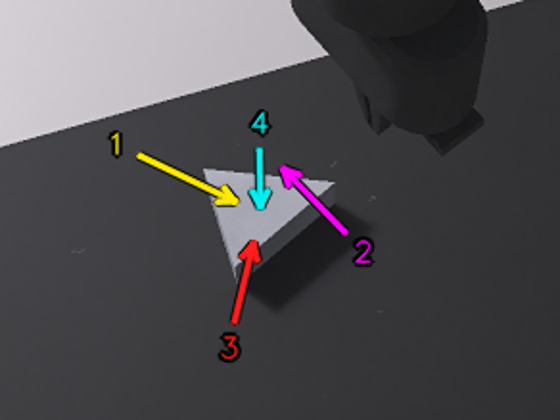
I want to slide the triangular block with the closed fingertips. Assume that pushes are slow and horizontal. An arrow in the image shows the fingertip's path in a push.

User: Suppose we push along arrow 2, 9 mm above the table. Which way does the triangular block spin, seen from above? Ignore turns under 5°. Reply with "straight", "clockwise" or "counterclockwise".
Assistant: counterclockwise
